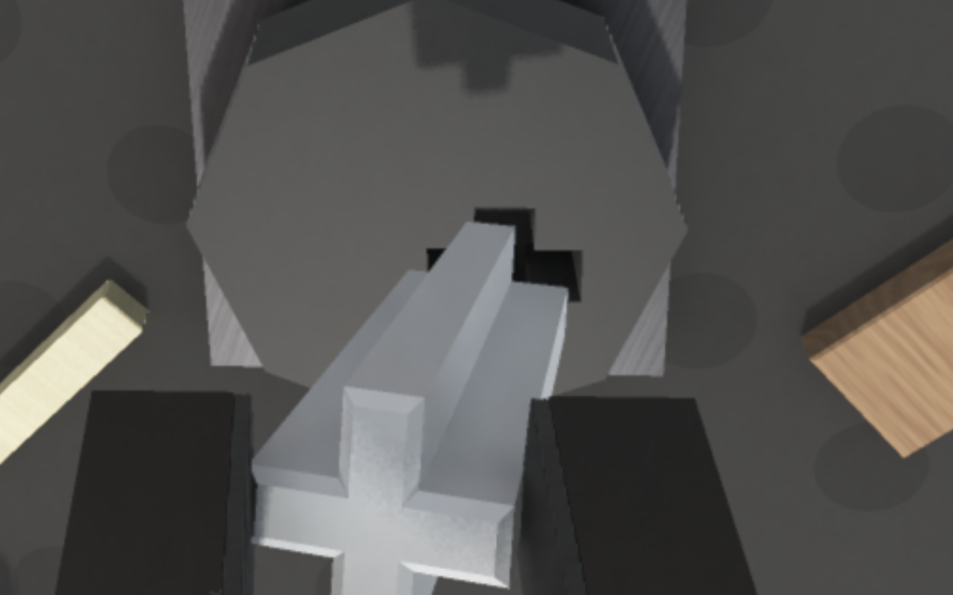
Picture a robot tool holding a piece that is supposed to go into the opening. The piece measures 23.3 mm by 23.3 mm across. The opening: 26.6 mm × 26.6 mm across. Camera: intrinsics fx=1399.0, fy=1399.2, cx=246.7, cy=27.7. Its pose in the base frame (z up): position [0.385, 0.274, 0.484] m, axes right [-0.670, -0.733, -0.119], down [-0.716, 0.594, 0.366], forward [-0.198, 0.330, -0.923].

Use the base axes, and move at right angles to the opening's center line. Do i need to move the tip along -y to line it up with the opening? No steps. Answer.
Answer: No
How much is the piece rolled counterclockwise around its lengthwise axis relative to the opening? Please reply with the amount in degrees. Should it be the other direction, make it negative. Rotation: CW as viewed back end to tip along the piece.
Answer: -3
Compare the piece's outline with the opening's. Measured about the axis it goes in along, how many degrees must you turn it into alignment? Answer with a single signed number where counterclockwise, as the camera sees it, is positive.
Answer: +3 degrees
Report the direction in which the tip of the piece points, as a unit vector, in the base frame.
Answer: [-0.35, 0.10, -0.93]
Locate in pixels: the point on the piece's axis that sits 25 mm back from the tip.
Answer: (466, 341)
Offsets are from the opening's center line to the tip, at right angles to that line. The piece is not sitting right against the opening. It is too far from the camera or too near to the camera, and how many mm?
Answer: Too near to the camera, by 16 mm.
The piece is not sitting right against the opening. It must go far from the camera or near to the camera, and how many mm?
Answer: Far from the camera, by 16 mm.
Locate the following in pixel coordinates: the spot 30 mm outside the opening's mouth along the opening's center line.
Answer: (513, 378)
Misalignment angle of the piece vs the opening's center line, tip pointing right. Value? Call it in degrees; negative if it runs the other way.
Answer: 7
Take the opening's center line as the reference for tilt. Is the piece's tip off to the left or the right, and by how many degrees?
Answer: The right, 7°
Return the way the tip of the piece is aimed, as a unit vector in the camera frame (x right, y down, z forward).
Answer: [0.27, -0.03, 0.96]
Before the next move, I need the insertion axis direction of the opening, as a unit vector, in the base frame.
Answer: [0.00, 0.00, -1.00]
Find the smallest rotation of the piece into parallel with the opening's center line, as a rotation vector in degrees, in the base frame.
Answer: [-6, -21, 0]
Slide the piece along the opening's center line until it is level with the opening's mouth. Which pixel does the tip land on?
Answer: (478, 196)
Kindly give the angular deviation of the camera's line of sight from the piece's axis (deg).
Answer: 14
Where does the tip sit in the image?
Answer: (486, 300)
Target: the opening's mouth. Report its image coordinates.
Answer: (504, 275)
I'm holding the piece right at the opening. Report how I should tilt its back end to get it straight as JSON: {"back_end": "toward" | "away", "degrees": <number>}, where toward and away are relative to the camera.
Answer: {"back_end": "away", "degrees": 21}
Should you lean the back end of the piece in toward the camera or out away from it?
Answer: away
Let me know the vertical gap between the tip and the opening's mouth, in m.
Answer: 0.033
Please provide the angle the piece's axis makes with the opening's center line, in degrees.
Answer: 22
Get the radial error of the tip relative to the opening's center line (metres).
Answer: 0.016
